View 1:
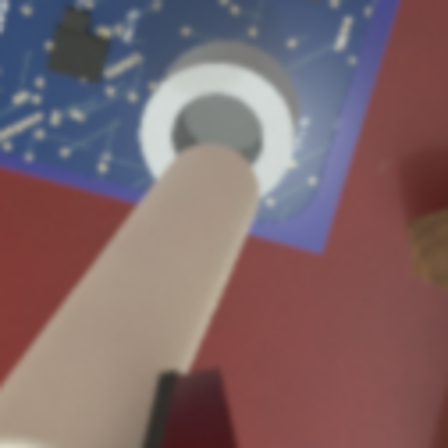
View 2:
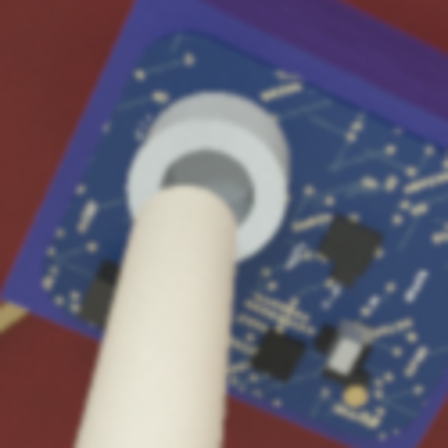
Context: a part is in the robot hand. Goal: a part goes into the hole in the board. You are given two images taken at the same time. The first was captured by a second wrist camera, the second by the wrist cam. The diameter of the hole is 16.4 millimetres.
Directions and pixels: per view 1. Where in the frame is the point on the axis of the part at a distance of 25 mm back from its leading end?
[177, 248]
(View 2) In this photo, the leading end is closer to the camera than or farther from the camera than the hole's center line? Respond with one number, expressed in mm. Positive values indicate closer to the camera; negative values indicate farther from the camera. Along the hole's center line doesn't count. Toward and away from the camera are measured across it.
1.6
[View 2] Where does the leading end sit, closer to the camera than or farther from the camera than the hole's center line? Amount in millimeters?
1.6 mm closer
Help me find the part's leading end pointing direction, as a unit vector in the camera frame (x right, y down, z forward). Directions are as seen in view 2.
[-0.09, -0.38, 0.92]
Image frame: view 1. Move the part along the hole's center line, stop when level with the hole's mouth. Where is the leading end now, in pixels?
[225, 146]
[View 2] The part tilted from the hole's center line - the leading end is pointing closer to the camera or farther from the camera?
closer
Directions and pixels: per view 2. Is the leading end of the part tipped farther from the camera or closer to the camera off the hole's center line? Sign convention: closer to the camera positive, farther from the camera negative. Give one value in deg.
3.2
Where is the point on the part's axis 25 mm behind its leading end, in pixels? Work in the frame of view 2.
[171, 318]
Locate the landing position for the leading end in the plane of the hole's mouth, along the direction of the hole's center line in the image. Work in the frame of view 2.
[200, 183]
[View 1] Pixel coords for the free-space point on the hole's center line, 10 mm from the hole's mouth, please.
[210, 156]
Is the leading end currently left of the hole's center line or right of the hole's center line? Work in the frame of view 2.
left
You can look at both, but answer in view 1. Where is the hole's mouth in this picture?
[217, 137]
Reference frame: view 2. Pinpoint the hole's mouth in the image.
[207, 194]
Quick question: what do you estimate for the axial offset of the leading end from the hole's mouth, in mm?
21.3
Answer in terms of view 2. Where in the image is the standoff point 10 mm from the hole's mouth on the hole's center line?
[200, 216]
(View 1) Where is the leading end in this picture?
[210, 191]
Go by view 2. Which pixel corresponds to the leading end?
[185, 232]
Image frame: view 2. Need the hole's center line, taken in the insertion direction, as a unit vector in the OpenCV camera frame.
[-0.05, -0.31, 0.95]
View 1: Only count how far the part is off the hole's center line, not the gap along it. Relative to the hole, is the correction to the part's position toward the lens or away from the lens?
Toward the lens
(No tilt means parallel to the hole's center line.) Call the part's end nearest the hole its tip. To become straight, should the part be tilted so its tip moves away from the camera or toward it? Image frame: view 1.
It should be tilted so its tip moves toward the camera.
